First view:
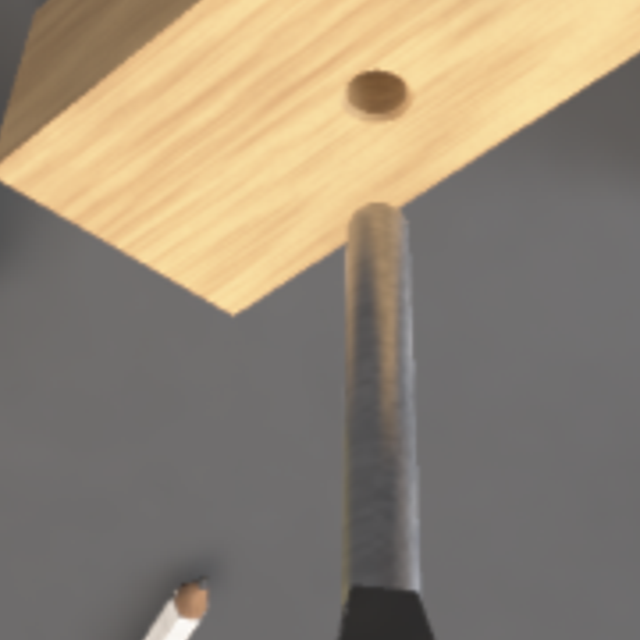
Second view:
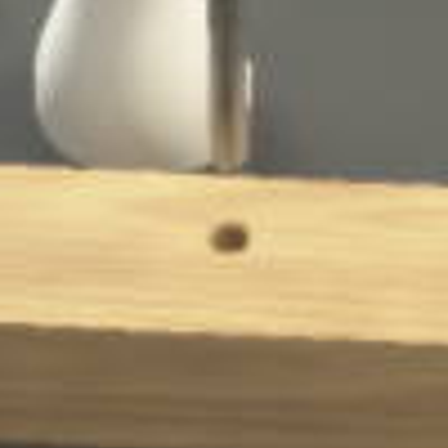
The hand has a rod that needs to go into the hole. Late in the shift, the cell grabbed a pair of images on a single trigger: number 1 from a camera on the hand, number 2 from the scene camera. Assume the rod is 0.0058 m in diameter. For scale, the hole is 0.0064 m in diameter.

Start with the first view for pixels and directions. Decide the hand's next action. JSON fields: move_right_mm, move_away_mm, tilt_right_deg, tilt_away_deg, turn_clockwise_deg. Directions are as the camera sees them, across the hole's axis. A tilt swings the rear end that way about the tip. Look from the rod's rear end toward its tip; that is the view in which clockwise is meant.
{"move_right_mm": 0.0, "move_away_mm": -0.2, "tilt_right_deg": 0, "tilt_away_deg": 0, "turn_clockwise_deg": 0}
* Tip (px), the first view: (377, 209)
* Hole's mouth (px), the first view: (376, 96)
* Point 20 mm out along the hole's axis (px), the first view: (378, 256)
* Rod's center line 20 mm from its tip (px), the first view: (379, 401)
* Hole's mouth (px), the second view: (229, 237)
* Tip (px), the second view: (229, 165)
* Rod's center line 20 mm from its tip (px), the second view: (227, 62)
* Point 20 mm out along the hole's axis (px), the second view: (227, 137)
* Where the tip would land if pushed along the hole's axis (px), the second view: (230, 236)
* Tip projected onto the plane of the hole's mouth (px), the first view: (376, 98)
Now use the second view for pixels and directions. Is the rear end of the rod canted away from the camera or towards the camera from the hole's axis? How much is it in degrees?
0°
